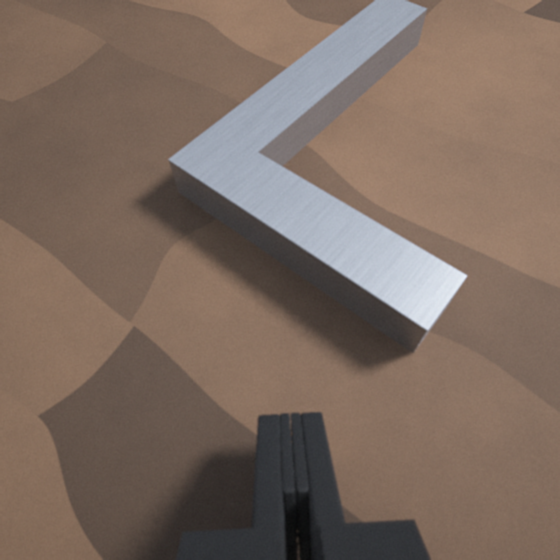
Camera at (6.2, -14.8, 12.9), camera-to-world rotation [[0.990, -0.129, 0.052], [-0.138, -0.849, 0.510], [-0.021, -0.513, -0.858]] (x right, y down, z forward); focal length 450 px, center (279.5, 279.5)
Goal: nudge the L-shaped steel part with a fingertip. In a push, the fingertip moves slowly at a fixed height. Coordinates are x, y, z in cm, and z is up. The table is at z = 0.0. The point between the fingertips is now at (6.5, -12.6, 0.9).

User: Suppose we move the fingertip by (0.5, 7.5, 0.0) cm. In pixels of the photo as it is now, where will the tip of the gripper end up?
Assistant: (271, 216)

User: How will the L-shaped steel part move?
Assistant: It slides along with almost no turn.
